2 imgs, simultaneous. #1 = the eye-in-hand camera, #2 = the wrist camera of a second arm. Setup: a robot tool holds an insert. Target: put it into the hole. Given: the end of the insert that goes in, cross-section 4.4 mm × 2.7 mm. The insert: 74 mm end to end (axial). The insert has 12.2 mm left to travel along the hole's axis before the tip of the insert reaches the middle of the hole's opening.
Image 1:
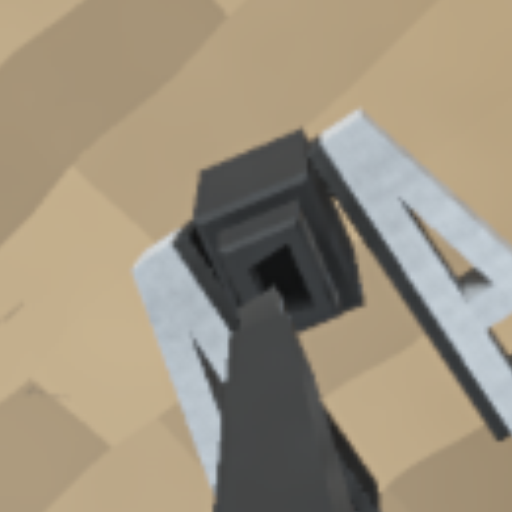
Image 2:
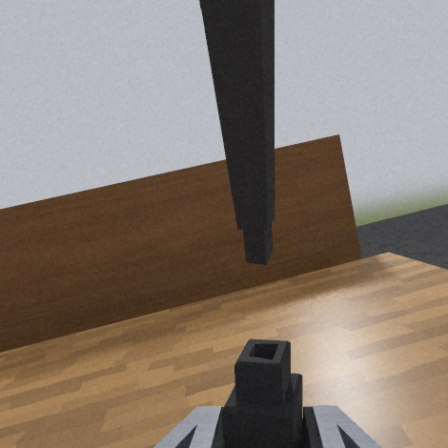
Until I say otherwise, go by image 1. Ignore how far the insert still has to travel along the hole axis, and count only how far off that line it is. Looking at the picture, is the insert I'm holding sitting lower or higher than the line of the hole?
higher

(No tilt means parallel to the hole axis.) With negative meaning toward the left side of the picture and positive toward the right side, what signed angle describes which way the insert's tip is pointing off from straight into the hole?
-2°

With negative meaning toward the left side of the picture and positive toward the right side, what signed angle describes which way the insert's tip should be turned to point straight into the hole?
+2°

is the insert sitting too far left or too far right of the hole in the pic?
too far left

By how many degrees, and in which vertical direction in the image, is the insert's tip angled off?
8° up

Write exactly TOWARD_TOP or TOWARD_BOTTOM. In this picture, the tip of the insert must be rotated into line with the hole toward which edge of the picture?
TOWARD_BOTTOM

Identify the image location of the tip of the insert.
[268, 321]

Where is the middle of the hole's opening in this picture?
[280, 284]

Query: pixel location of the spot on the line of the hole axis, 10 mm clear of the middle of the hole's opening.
[281, 324]

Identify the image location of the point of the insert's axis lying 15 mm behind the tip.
[281, 433]

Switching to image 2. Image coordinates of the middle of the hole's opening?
[263, 350]

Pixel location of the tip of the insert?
[259, 258]

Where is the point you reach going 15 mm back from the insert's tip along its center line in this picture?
[249, 135]

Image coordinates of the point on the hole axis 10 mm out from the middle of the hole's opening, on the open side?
[261, 277]

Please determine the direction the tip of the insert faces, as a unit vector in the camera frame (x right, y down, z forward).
[0.07, 0.91, 0.40]

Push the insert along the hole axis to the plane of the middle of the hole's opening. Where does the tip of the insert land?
[262, 346]

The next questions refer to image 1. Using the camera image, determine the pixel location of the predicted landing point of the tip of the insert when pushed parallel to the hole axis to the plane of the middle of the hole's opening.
[267, 272]

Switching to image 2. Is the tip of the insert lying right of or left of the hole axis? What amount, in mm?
0.2 mm left
